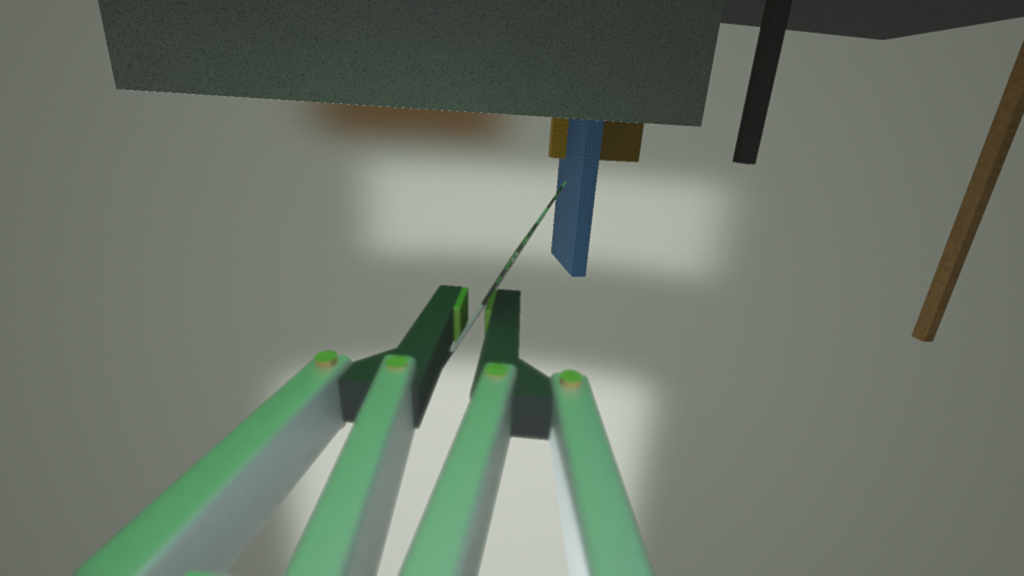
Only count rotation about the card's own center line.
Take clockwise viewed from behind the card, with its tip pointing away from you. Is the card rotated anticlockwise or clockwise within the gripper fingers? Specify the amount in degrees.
clockwise, 28.5 deg

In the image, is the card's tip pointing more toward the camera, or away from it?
away
